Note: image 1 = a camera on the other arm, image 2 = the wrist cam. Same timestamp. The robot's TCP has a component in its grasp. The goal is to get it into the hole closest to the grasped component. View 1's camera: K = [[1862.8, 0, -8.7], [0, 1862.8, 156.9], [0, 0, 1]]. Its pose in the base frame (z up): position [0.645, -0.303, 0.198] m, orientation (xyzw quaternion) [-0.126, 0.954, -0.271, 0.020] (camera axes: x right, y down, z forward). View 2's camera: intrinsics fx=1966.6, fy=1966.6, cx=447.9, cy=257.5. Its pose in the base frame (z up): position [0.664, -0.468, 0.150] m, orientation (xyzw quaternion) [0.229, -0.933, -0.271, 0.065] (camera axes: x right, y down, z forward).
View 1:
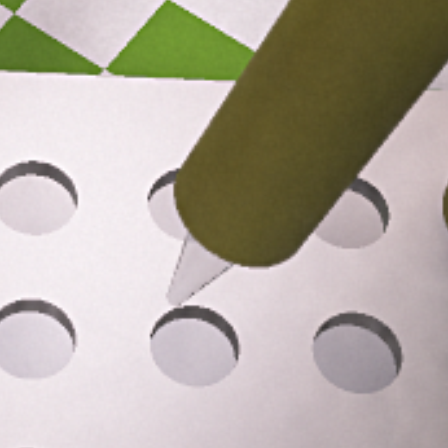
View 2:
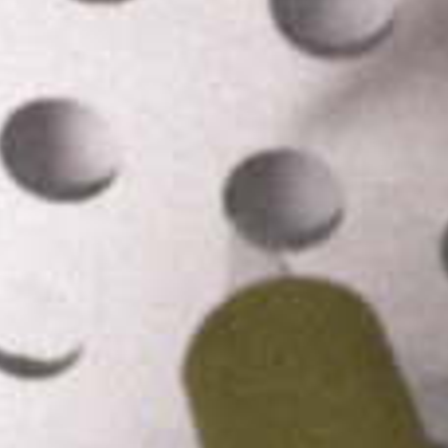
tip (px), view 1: (173, 299)
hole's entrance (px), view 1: (194, 345)
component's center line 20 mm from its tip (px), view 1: (248, 195)
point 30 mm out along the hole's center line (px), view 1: (234, 203)
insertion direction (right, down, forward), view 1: [-0.03, 0.52, 0.85]
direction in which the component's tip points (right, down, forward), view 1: [-0.28, 0.55, 0.79]
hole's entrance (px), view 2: (283, 201)
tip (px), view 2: (240, 224)
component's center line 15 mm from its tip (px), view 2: (277, 337)
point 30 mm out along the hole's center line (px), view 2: (248, 441)
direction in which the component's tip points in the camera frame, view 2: [-0.25, -0.52, 0.82]
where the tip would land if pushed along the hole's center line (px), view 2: (248, 175)
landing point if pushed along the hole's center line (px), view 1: (165, 330)

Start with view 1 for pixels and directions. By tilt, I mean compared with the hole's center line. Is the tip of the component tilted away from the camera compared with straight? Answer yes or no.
no

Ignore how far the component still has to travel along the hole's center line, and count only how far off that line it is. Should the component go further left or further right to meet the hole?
right

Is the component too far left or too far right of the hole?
left

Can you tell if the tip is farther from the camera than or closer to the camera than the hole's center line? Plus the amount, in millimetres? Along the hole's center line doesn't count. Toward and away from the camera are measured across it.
1 mm farther

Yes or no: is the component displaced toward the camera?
No

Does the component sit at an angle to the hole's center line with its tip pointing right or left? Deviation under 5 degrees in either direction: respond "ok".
left

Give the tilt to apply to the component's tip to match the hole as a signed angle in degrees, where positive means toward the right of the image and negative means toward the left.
+13°

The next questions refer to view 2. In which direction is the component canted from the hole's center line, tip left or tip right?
left

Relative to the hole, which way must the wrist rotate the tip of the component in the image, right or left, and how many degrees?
Right, 14 degrees

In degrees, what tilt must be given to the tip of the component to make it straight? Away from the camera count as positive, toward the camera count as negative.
-3°

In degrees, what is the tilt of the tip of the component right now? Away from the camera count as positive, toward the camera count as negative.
+3°
